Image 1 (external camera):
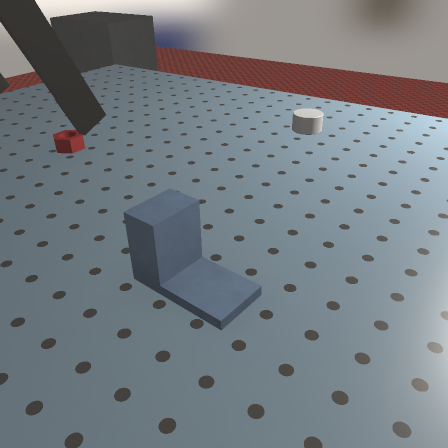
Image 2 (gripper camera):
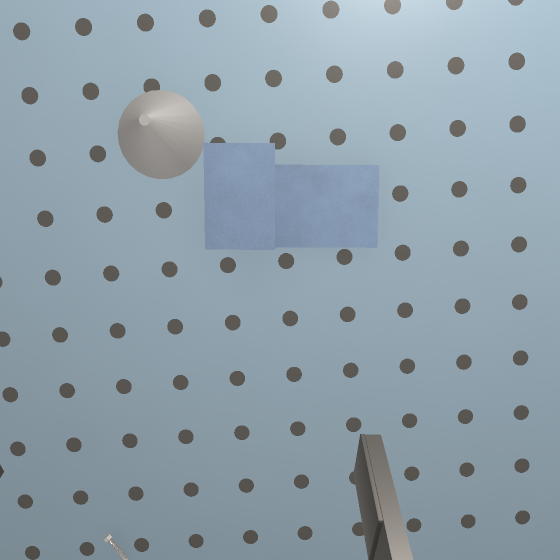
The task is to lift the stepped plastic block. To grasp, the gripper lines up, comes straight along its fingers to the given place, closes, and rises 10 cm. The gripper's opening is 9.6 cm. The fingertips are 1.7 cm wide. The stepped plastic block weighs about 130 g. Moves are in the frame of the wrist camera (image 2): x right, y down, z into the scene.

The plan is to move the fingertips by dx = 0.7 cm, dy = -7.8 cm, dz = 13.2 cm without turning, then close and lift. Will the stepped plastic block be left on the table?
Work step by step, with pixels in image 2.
Open fingertips: (163, 225) and (327, 227)
Their height above the table: 2.6 cm
Way in: clear.
The fingers overlap it by 4.2 cm from their tips.
Width at the pads: 3.3 cm
Once gripped, the pads press on it head-on.
Weight: about 130 g
Center of mass: (263, 204)
The pads can hold that.
Answer: No

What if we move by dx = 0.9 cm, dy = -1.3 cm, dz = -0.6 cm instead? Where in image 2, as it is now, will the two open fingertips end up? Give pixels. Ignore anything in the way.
(11, 410) and (396, 413)

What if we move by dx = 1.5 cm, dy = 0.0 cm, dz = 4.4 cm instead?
(117, 402) and (374, 404)
